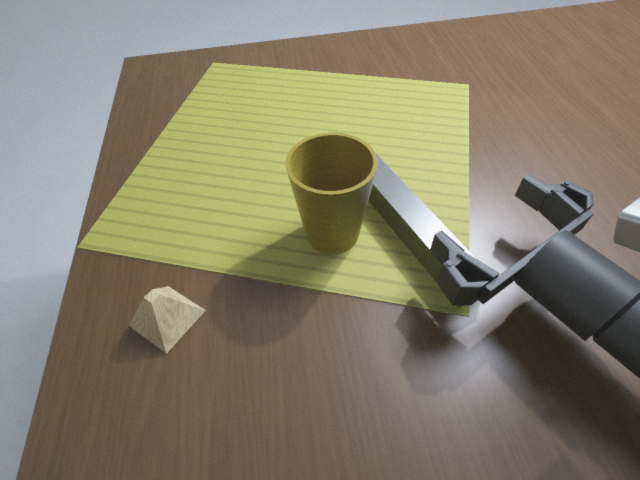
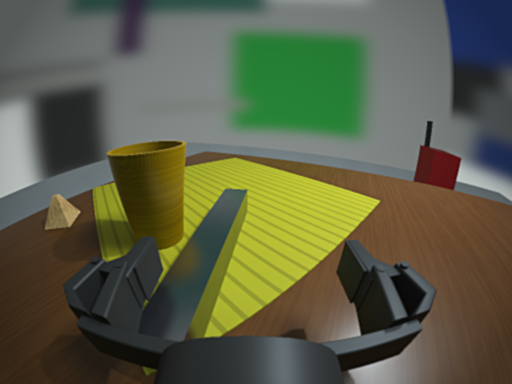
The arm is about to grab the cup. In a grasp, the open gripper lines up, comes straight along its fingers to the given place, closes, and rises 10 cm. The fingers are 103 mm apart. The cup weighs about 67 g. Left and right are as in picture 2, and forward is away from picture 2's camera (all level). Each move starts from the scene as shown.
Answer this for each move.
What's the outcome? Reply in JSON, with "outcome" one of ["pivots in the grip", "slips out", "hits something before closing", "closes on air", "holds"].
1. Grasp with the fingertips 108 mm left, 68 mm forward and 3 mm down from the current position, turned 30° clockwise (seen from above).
{"outcome": "slips out"}
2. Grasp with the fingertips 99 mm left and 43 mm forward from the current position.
{"outcome": "closes on air"}
